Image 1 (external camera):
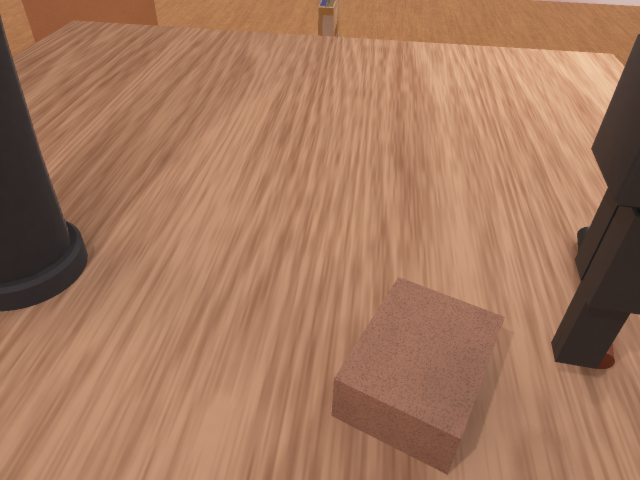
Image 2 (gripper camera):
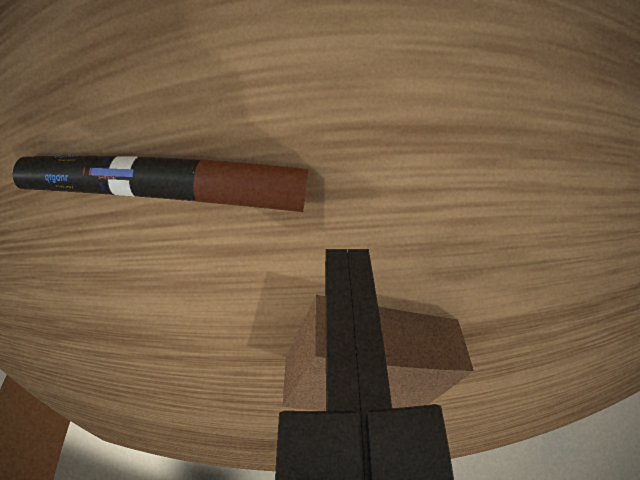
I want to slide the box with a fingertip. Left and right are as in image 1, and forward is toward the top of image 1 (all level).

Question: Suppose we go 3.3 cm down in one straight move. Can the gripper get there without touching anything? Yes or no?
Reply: No
